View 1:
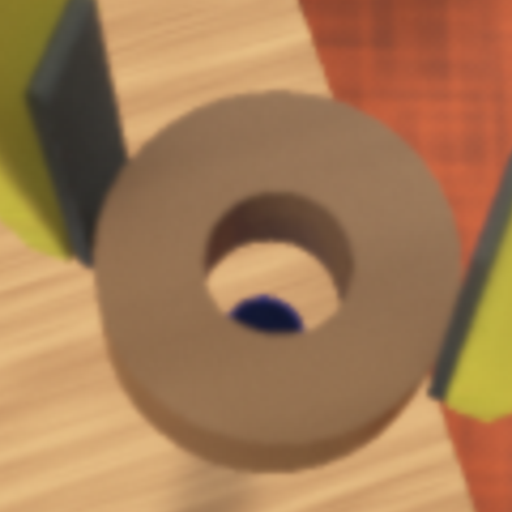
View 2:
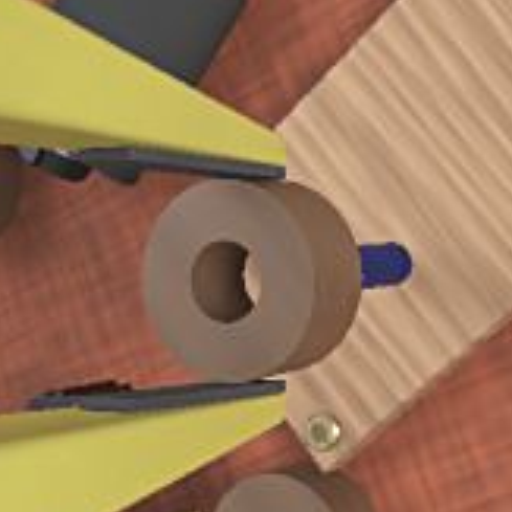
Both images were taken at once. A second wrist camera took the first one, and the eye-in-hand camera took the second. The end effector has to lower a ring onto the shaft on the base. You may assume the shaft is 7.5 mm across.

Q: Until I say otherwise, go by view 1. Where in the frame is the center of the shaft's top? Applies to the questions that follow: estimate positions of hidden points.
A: [263, 334]
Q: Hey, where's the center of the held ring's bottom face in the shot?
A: [270, 308]
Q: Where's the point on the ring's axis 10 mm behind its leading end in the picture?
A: [276, 276]
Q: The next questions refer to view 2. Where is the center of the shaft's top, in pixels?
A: [296, 273]
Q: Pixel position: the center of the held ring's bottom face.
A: [277, 276]
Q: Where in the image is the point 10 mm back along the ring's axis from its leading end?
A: [240, 279]
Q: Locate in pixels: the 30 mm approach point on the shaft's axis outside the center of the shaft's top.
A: [182, 285]
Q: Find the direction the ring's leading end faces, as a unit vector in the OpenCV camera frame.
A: [0.51, -0.06, 0.86]
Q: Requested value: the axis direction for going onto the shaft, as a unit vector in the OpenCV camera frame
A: [0.51, -0.06, 0.86]
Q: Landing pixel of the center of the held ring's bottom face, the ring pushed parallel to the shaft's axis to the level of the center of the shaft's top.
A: [300, 273]
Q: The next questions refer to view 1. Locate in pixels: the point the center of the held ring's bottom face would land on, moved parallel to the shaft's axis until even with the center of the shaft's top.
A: [266, 327]
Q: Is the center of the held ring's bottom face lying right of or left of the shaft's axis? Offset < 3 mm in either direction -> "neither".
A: neither
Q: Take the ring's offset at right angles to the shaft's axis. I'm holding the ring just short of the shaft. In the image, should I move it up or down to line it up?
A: down
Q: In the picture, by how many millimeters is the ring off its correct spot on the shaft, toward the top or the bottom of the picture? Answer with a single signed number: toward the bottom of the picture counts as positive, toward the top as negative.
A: -0.7 mm
